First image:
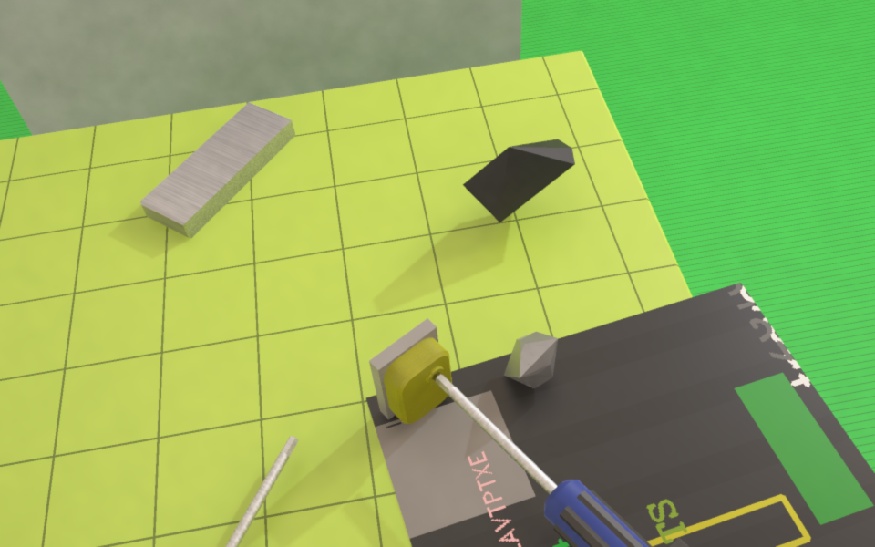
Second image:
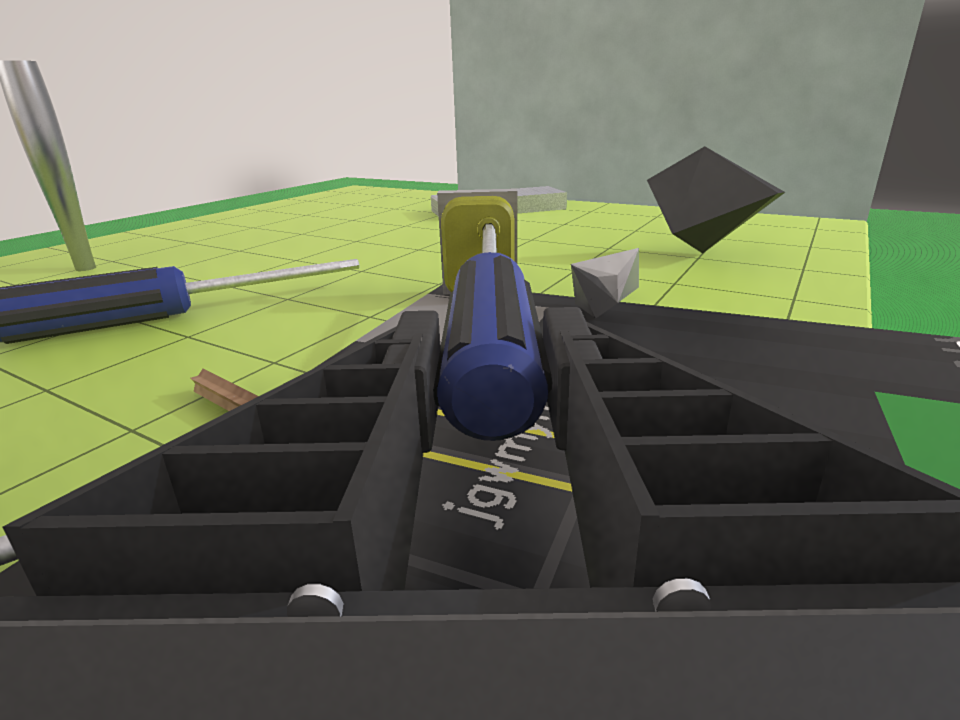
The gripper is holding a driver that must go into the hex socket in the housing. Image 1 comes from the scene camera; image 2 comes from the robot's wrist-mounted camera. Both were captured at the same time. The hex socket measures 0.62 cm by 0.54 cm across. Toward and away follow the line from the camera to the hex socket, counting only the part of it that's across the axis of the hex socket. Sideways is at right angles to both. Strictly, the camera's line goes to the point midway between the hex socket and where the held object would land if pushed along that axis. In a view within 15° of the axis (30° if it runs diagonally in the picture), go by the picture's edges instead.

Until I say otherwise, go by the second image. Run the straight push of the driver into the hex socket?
Yes. It's lined up and straight, so push it straight in.
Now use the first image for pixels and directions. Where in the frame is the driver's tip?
[438, 377]
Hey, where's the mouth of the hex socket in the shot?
[436, 376]
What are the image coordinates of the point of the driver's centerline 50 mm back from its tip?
[507, 445]
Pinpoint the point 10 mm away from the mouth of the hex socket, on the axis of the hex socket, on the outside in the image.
[449, 389]
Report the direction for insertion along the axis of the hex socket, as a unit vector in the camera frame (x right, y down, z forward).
[-0.65, -0.57, 0.50]
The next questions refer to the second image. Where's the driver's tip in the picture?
[488, 229]
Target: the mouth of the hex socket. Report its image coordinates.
[488, 229]
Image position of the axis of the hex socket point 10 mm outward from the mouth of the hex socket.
[488, 234]
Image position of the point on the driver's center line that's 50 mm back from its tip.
[489, 258]
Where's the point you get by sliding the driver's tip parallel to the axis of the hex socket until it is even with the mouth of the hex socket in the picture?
[488, 228]
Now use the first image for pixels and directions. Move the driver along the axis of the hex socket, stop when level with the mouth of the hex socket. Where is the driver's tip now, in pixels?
[436, 375]
